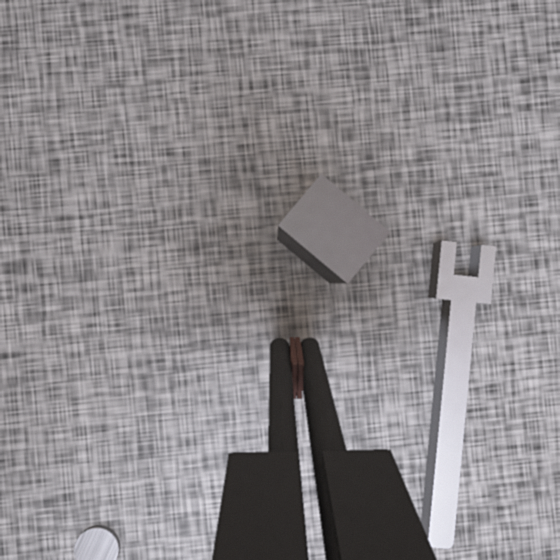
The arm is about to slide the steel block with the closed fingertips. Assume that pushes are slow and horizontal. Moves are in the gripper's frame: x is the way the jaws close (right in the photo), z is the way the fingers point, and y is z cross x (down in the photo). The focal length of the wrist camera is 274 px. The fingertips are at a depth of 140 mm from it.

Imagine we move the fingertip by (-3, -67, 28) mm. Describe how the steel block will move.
It slides, and turns clockwise by about 40° (seen from above).

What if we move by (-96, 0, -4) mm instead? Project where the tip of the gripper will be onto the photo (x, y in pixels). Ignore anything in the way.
(98, 360)
